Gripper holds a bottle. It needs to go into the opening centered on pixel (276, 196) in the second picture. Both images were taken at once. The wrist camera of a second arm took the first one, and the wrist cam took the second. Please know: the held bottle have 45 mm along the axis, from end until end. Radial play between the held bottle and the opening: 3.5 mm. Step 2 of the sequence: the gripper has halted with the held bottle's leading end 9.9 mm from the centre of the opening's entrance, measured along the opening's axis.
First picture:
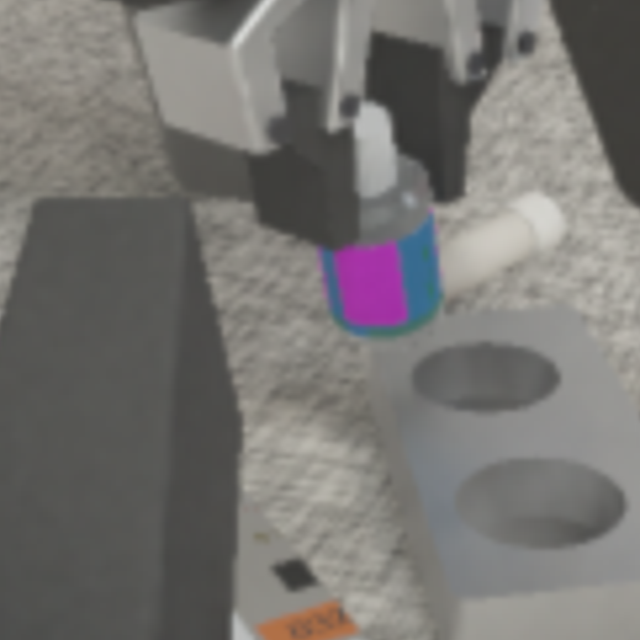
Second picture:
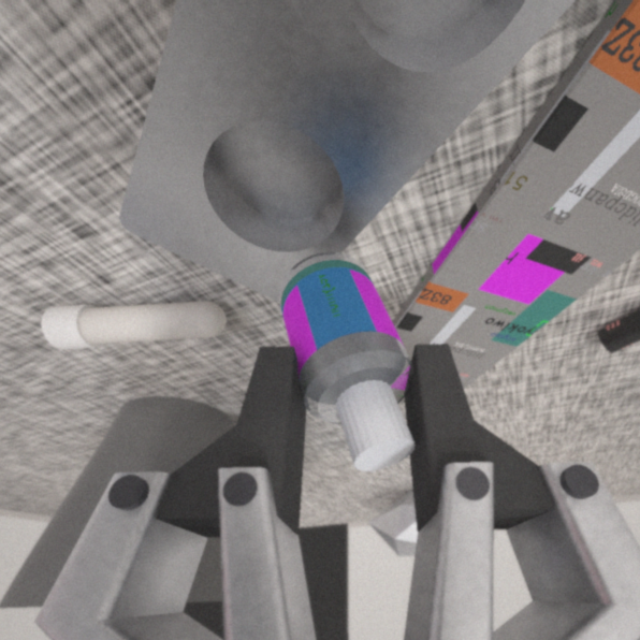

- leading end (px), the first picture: (389, 319)
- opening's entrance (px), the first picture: (485, 376)
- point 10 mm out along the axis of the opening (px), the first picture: (485, 328)
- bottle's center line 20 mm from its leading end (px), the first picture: (375, 236)
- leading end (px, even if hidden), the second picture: (323, 288)
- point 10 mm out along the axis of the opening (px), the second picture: (271, 228)
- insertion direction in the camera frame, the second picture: [-0.03, -0.87, 0.49]
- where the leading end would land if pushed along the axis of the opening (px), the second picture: (324, 258)
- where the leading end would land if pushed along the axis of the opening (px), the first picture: (390, 366)
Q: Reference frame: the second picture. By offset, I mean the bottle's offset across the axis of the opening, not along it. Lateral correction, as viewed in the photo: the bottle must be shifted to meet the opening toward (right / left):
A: Left
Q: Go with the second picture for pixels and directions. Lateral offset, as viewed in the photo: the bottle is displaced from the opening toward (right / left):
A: Right
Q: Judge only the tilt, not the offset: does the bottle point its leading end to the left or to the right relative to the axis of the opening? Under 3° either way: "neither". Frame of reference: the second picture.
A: left
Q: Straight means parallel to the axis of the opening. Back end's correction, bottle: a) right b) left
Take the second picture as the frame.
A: b
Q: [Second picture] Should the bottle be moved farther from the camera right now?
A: No
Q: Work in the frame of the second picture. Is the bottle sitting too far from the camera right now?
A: Yes
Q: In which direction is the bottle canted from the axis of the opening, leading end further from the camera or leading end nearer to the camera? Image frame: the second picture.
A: further
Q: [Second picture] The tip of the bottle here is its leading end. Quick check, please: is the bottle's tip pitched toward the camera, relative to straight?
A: No
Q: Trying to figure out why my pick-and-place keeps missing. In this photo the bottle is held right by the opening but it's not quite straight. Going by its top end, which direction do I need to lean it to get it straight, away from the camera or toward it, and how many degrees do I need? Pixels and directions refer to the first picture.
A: Away from the camera, 16°
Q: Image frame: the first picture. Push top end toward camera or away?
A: away
